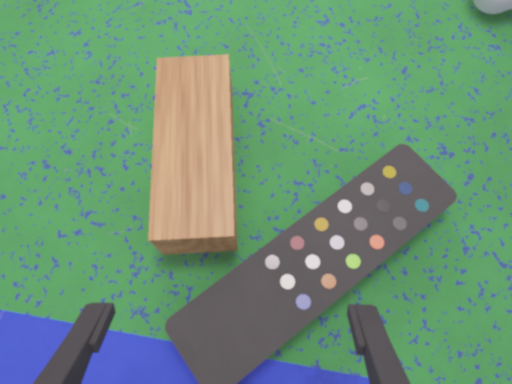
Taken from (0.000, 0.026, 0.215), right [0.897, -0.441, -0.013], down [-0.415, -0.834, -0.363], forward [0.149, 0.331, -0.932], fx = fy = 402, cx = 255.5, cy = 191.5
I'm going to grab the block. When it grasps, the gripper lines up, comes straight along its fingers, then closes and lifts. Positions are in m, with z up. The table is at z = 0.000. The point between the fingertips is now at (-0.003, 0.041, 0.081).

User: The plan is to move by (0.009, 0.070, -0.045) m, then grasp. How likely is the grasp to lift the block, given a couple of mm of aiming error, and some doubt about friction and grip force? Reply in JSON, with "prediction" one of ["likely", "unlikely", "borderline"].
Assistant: {"prediction": "unlikely"}

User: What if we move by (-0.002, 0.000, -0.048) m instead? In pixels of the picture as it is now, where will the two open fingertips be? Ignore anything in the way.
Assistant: (148, 319) and (321, 320)

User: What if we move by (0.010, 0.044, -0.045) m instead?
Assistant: (136, 219) and (297, 219)

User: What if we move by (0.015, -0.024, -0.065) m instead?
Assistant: (211, 354) and (374, 355)

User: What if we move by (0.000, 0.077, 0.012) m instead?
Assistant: (35, 106) and (243, 106)
